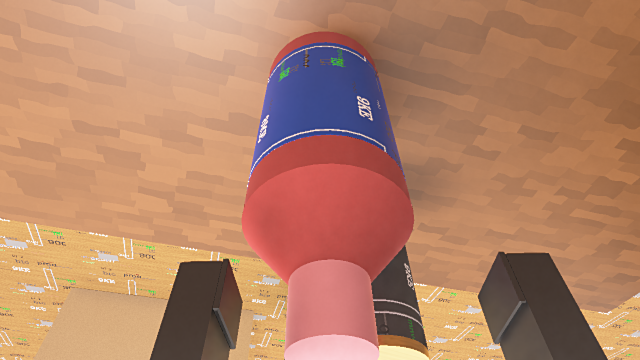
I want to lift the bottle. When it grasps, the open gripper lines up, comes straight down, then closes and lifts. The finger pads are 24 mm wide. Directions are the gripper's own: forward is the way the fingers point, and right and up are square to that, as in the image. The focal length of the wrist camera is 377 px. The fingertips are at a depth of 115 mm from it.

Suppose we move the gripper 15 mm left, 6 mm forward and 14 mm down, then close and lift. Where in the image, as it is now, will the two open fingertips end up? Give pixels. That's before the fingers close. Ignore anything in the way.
[202, 289] and [424, 284]

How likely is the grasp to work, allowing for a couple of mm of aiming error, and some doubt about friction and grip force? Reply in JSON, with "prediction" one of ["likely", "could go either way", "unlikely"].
{"prediction": "likely"}
